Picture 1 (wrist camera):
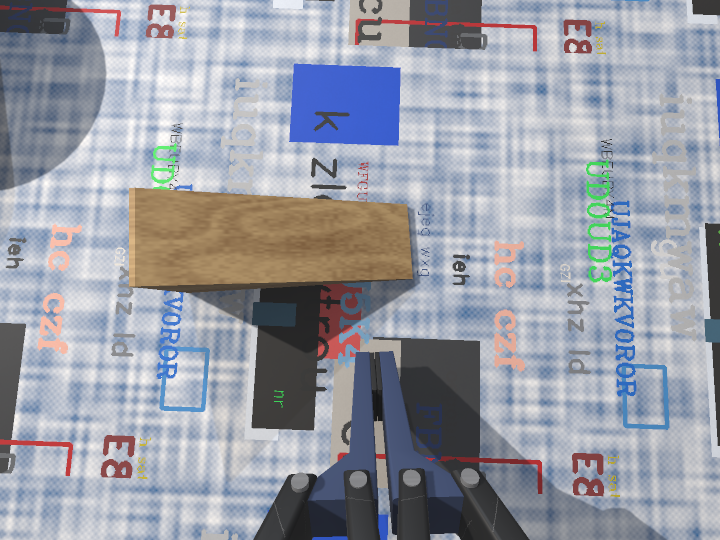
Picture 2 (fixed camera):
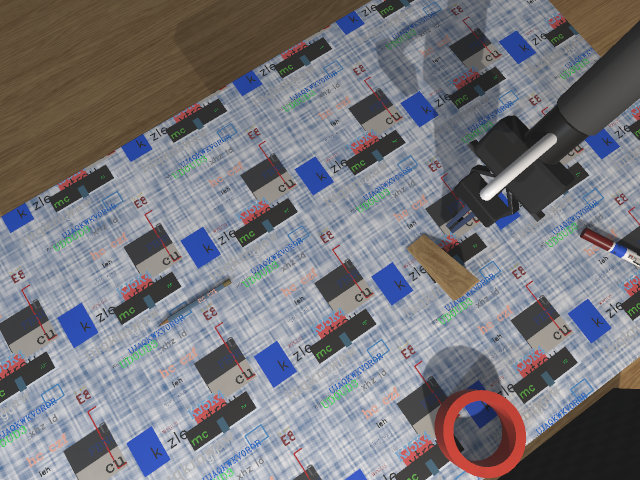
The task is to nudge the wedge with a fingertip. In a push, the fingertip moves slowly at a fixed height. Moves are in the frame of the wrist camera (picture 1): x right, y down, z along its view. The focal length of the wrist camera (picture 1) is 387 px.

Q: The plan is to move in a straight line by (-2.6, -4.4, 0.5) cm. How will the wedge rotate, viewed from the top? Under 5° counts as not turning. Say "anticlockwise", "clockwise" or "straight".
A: anticlockwise

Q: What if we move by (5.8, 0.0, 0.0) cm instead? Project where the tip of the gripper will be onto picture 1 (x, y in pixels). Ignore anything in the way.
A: (518, 367)

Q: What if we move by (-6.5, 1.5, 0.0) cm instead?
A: (211, 404)

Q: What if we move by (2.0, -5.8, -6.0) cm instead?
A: (467, 190)
